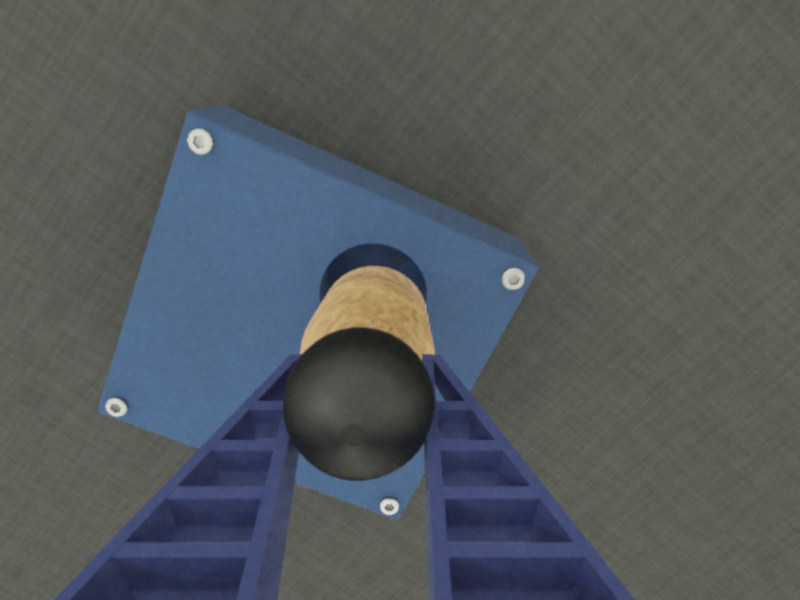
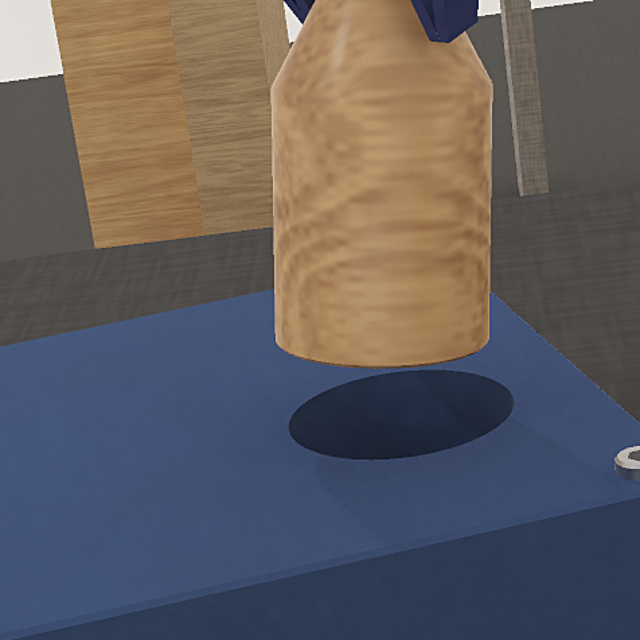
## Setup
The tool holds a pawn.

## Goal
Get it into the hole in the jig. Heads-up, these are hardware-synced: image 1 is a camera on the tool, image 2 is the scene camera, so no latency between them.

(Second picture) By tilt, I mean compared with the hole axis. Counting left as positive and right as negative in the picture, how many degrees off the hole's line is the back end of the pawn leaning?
-7°
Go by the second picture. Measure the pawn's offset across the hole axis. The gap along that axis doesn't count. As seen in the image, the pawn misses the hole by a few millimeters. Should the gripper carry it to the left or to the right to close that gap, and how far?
To the right, 1 mm
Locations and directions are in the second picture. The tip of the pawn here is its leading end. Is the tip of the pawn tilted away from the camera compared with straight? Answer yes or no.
no
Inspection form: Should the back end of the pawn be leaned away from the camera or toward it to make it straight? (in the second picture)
The back end should be leaned 5° toward the camera.
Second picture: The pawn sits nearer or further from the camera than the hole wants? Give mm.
Nearer, 2 mm.
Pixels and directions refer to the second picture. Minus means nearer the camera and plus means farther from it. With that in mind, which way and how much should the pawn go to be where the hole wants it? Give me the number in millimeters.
+2 mm
